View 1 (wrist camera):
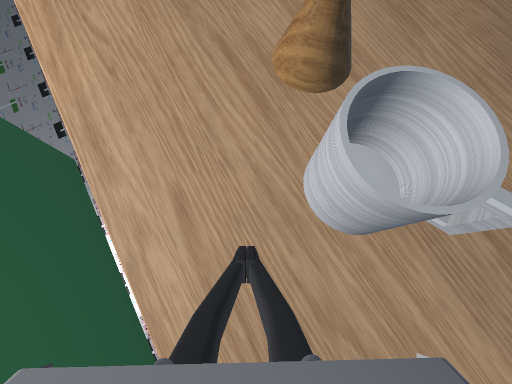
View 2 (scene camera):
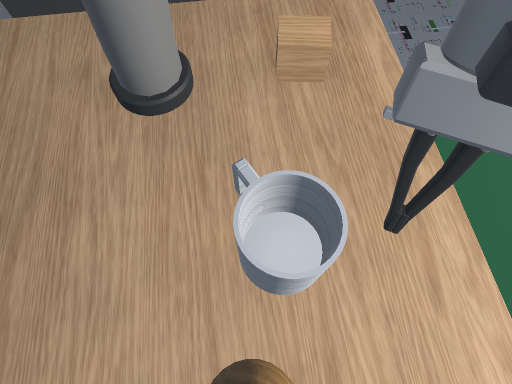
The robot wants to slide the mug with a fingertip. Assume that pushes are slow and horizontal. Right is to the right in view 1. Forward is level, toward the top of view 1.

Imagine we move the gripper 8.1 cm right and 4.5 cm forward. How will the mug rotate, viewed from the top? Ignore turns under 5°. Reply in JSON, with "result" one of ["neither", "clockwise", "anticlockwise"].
{"result": "neither"}

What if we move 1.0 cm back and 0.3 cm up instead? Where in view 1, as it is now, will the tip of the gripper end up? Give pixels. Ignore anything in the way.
(246, 271)

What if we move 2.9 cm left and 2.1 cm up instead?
(196, 255)

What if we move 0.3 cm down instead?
(246, 255)
